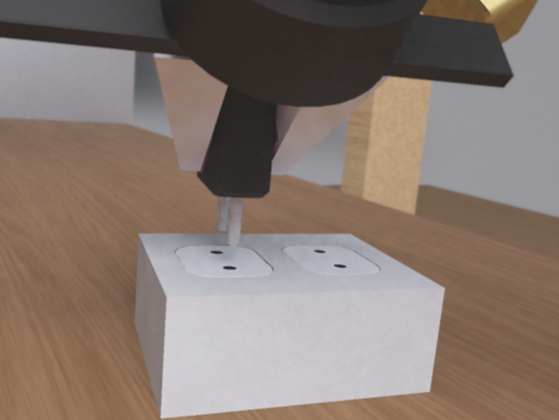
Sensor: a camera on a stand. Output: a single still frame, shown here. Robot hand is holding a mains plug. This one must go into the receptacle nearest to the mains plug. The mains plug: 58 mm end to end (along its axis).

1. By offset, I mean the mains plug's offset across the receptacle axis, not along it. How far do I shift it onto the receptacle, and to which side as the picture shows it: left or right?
1 mm to the left
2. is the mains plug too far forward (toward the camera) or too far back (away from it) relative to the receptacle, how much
too far forward, 3 mm
